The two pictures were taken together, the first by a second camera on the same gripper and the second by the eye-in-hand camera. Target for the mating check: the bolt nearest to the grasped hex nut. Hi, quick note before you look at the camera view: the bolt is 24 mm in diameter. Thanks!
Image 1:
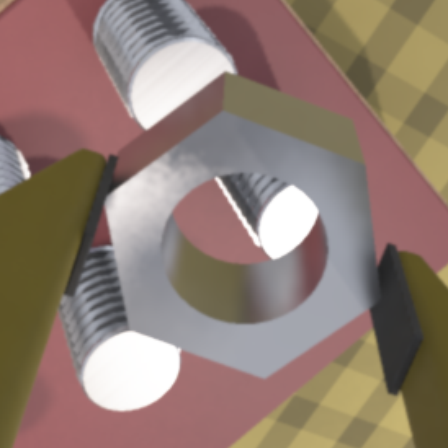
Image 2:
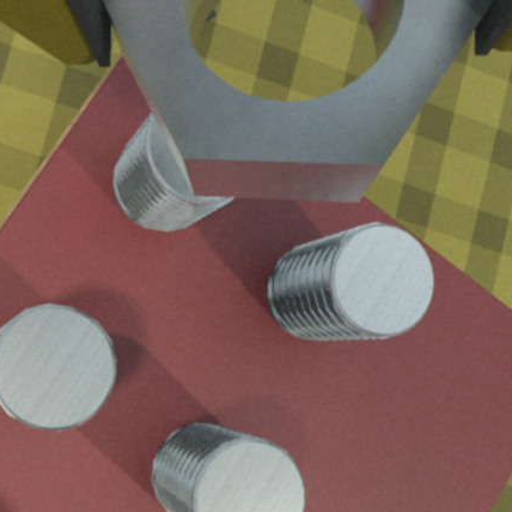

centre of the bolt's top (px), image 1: [184, 91]
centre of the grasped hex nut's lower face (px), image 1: [244, 196]
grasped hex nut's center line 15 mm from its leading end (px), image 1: [244, 234]
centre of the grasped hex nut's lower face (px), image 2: [283, 61]
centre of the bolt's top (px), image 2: [204, 144]
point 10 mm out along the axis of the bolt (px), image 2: [220, 130]
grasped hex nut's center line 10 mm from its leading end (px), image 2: [286, 31]
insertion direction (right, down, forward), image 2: [-0.22, 0.03, 0.98]
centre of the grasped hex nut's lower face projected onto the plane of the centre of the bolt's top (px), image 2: [194, 143]
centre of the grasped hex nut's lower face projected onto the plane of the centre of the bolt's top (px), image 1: [175, 89]
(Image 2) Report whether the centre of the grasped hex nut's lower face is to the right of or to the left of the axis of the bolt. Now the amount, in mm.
left, 2.0 mm
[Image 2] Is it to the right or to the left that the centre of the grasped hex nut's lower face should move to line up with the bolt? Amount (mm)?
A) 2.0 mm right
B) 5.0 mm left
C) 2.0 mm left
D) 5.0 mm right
A
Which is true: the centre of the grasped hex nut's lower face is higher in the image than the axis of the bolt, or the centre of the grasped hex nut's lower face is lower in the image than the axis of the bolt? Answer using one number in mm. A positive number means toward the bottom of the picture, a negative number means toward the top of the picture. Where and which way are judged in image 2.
-0.1
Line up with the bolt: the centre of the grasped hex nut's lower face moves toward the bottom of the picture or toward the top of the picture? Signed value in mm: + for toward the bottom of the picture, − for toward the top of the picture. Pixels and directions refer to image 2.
0.1
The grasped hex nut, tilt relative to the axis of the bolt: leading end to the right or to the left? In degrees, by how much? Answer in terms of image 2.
right, 20°
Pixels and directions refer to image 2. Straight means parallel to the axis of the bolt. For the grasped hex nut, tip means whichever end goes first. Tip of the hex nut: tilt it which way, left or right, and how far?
20° to the left
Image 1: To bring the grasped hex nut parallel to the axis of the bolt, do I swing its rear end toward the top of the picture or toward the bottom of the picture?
down
